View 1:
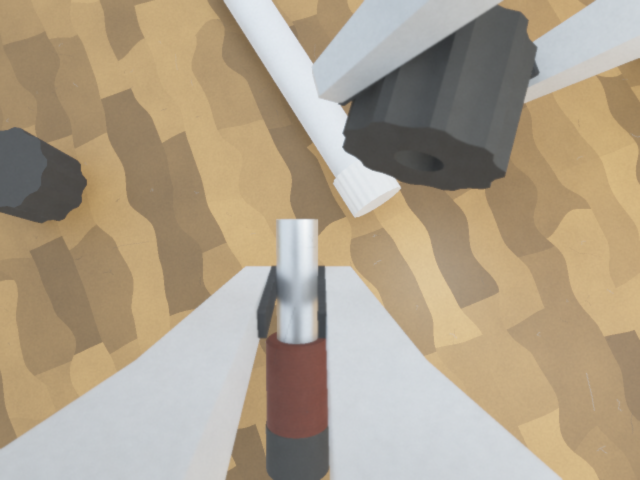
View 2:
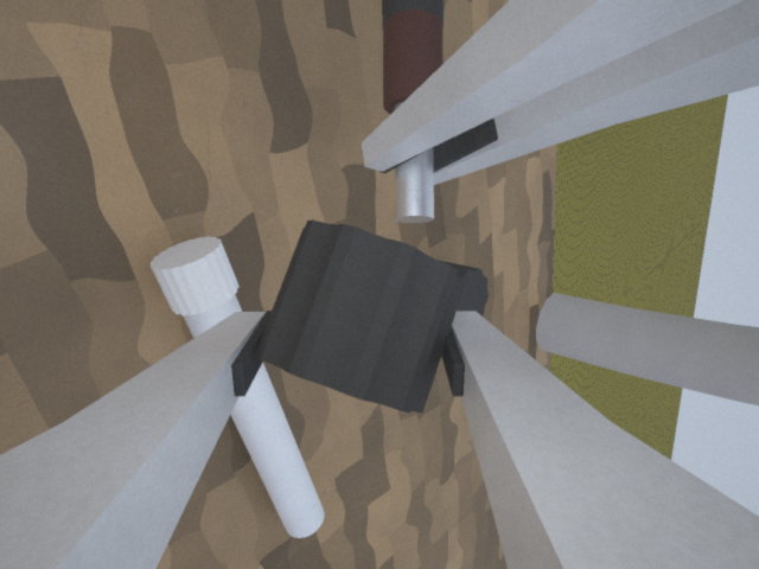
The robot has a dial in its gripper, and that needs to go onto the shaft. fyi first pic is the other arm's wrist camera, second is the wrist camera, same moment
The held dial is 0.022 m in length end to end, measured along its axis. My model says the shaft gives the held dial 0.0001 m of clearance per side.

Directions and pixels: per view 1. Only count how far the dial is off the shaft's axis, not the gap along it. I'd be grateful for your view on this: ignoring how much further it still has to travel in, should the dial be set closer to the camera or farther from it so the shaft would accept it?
farther
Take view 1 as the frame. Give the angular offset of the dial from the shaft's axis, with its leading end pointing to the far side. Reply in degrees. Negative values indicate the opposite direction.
-12
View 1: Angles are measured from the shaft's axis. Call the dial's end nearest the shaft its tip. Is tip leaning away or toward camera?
toward
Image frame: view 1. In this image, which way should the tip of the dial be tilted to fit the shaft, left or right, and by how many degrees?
Right, 16 degrees
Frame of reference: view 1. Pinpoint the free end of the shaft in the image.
(296, 219)
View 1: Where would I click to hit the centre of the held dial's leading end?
(418, 161)
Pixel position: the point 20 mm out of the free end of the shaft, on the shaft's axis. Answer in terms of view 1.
(296, 121)
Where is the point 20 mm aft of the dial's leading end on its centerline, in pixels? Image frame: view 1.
(447, 58)
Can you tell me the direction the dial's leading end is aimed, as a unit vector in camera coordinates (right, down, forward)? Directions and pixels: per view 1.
[-0.29, 0.95, -0.11]
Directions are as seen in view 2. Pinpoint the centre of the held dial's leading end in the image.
(383, 255)
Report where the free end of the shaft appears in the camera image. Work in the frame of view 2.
(414, 219)
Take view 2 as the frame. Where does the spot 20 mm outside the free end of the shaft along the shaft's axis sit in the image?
(414, 310)
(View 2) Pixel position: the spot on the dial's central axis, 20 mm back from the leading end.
(343, 368)
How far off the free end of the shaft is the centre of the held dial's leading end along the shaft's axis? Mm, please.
11 mm
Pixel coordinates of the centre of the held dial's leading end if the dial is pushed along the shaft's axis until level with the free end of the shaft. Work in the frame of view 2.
(383, 193)
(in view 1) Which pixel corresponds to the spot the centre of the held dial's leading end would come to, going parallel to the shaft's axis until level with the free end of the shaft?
(417, 221)
